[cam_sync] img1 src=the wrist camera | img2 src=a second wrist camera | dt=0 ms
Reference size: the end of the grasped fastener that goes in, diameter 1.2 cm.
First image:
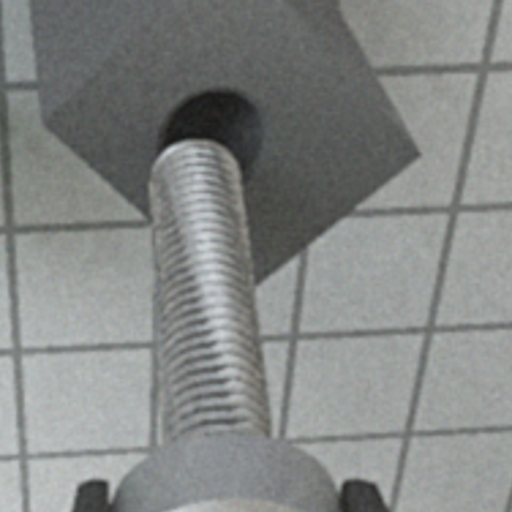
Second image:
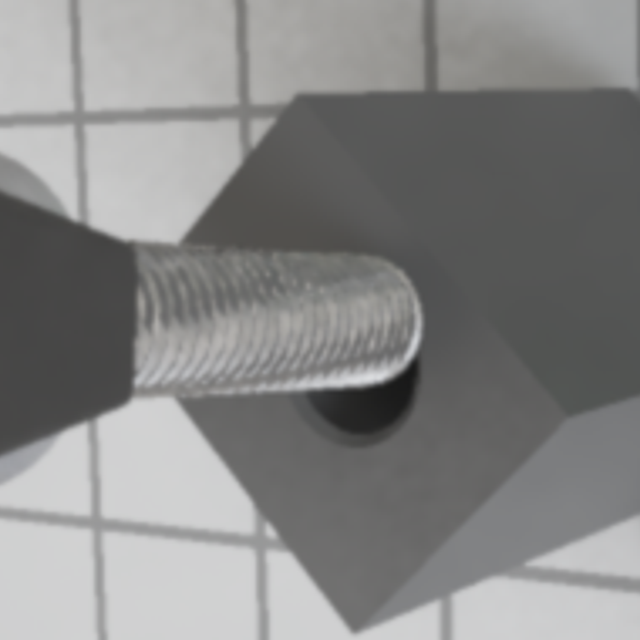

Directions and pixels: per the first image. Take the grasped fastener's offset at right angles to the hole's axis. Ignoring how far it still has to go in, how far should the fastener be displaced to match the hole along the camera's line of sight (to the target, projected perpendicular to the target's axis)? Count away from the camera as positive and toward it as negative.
-3 mm
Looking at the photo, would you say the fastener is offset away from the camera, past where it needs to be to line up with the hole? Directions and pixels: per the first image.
Yes
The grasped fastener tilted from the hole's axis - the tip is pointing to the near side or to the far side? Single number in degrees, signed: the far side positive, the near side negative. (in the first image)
-4.4
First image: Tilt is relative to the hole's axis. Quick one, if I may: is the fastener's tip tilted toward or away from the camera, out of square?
Toward
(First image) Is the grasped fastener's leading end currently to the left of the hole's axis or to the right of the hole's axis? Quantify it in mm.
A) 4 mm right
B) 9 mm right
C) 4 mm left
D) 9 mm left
C
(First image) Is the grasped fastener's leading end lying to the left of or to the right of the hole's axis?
Left
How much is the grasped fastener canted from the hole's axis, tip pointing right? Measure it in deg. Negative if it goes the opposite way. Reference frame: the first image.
+6.5
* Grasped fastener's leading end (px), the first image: (194, 176)
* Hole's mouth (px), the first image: (215, 142)
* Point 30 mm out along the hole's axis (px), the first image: (256, 270)
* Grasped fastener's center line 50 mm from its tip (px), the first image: (219, 460)
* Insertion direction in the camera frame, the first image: [-0.08, -0.66, 0.75]
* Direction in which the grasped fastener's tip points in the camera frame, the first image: [0.00, -0.74, 0.67]
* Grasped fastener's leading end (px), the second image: (366, 320)
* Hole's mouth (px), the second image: (349, 365)
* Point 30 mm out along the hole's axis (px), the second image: (140, 411)
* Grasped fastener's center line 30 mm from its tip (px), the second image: (182, 319)
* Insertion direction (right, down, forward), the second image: [0.56, -0.09, 0.82]
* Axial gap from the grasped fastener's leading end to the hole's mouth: 1 mm
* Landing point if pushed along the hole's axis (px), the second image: (372, 319)
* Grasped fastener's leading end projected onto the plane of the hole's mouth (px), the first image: (193, 172)
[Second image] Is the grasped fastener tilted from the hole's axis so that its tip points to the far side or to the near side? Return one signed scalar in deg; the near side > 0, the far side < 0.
-6.0
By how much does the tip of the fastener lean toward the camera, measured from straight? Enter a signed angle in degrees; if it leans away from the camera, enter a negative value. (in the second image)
-6.0°
